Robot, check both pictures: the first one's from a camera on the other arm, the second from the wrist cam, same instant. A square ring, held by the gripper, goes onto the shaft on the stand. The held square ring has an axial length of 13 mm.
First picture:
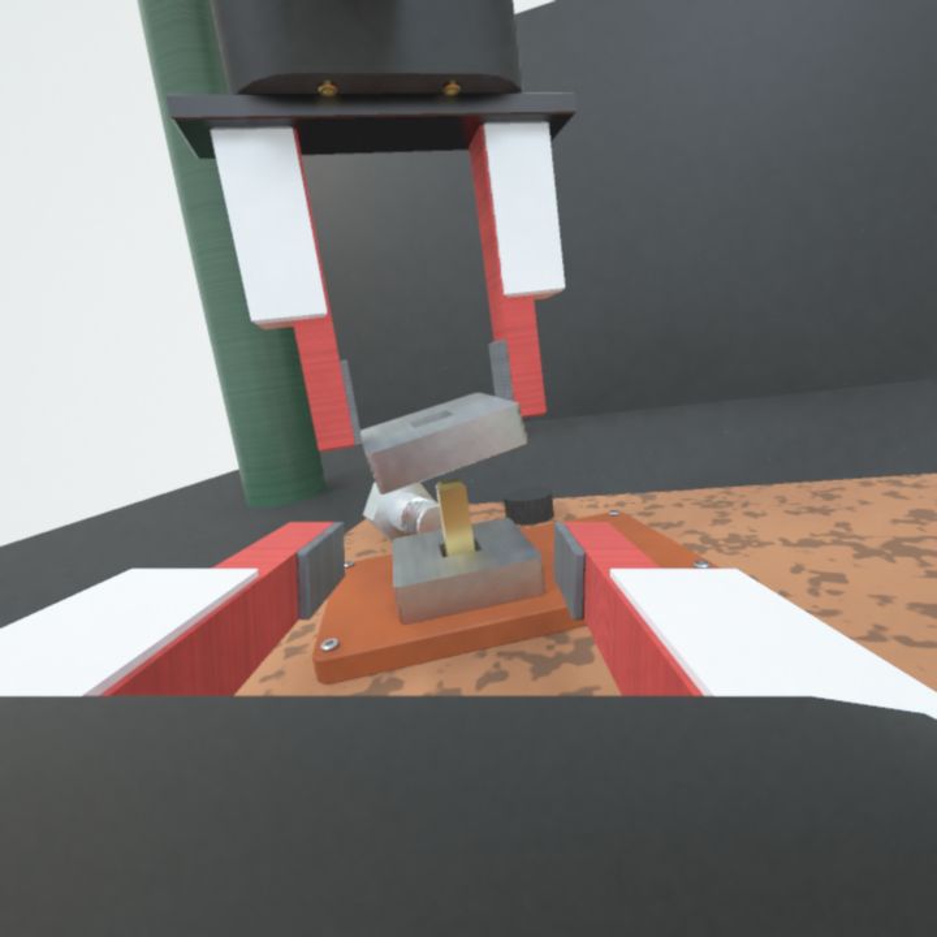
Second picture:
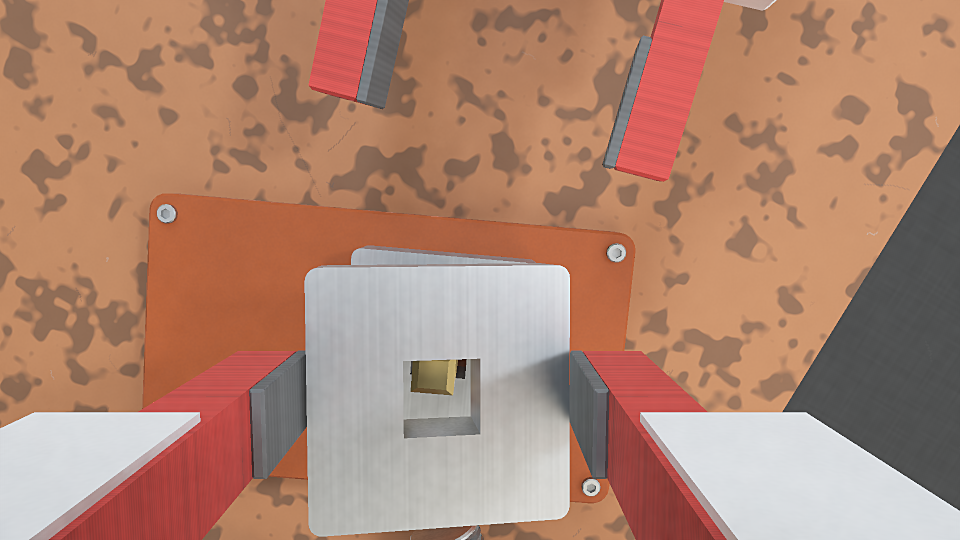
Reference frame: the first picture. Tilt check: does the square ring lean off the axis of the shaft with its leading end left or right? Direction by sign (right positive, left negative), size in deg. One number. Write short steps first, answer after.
Leading end at (442, 453)
10 mm back along its center line: (433, 426)
If it were straight, that would be at (437, 425)
The difference has a component of 4.3 px left
At about 2.93 px/mm, that's 4.3 / 2.93 = 1.5 mm
Its tail end leans asin(1.5 / 10) = 9° that way, so its leading end points right
Answer: 9
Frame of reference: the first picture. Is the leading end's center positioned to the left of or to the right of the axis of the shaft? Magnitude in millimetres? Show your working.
Leading end at (442, 453), shaft at (449, 481)
Gap along the axis ≈ 10.3 mm
Pushed straight on, it lands at (446, 482)
Its miss has a component of 3.4 px left
Scale that way ≈ 2.85 px/mm
Offset = 3.4 / 2.85 = 1.2 mm
Answer: 1.2 mm left
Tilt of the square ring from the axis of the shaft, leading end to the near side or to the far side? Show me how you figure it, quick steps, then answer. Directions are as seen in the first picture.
If it were straight, the square ring would be seen about 81° from end-on
It's seen about 76° from end-on
Its tail end leans 81 - 76 = 5° to the near side, so its leading end points to the far side
Answer: Far side
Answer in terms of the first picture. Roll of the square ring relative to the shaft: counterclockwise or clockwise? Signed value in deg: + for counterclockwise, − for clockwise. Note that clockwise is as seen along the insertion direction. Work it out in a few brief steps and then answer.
Across its leading end, its midline runs from (374, 477) to (506, 431)
Matched to the shaft, that would run from (374, 475) to (507, 432)
So it's rolled about 5° counterclockwise
Answer: 5
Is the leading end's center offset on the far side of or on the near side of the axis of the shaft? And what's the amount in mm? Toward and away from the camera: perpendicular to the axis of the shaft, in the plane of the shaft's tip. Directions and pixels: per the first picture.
1.2 mm to the near side
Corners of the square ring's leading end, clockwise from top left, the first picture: (369, 462), (486, 423), (531, 442), (380, 496)
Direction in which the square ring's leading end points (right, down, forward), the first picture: [0.27, 0.92, 0.27]
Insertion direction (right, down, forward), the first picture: [0.14, 0.97, 0.18]
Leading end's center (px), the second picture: (435, 383)
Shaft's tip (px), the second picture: (432, 374)
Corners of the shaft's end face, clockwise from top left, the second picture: (419, 359), (448, 361), (446, 390), (417, 387)
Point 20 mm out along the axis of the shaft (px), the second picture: (425, 402)
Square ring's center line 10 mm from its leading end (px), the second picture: (440, 394)
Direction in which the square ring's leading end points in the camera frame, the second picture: [-0.16, -0.04, 0.99]
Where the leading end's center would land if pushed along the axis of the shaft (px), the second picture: (439, 370)
